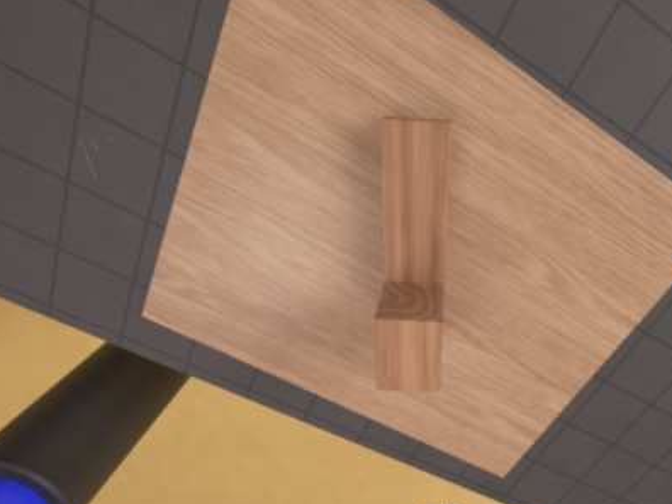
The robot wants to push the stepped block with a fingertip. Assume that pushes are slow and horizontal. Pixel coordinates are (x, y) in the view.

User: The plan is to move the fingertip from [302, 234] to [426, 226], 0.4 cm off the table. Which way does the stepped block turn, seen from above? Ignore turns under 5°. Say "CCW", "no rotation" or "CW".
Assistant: CW
